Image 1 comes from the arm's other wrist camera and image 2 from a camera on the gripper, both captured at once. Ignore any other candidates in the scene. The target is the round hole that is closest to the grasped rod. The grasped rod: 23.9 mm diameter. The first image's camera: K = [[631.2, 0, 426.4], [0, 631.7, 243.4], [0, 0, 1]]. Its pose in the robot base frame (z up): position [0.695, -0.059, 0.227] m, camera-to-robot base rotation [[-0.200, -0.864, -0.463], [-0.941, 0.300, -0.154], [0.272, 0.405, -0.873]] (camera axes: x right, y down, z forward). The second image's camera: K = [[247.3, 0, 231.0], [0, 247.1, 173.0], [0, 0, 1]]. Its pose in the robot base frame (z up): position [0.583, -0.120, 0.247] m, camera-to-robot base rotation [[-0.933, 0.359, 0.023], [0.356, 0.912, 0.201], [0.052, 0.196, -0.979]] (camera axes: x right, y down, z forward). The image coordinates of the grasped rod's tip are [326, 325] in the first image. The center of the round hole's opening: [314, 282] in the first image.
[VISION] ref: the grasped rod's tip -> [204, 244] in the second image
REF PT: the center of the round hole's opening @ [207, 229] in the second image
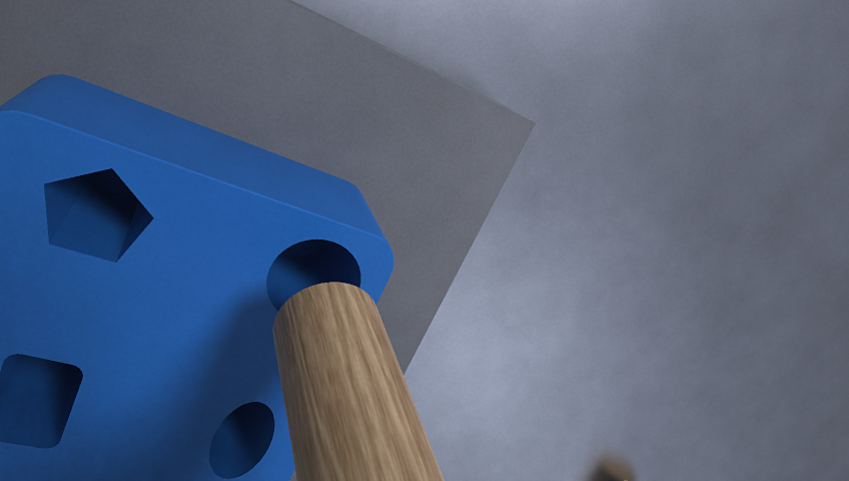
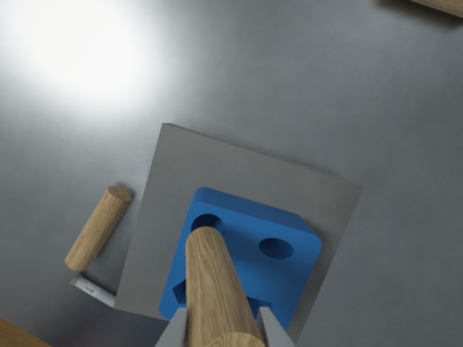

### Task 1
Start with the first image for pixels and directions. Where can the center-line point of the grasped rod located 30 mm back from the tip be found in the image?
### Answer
[354, 425]
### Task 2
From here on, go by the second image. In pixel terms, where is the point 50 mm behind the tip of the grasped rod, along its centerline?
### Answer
[214, 293]
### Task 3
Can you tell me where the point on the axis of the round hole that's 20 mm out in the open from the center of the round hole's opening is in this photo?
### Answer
[206, 242]
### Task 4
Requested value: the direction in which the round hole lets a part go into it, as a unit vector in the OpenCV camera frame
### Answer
[-0.05, -0.20, 0.98]
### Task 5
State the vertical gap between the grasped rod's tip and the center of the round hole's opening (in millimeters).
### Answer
23 mm
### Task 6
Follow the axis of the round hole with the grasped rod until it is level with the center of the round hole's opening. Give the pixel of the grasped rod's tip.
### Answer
[206, 229]
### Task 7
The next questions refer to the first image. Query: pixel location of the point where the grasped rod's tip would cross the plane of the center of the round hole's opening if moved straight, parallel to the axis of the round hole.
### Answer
[314, 279]
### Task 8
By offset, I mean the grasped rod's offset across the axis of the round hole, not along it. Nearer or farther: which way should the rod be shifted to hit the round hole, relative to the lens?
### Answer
Farther
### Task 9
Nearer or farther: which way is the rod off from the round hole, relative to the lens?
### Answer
Nearer
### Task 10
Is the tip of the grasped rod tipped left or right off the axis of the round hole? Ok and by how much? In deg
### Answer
Left, 0.6°
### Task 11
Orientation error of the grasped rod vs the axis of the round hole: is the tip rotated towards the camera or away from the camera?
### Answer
Towards
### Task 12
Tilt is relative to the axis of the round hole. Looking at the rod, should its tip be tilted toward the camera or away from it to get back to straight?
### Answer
away
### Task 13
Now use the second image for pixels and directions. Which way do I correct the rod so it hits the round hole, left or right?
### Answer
right
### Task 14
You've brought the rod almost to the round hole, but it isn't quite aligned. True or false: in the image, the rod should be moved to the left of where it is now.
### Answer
False
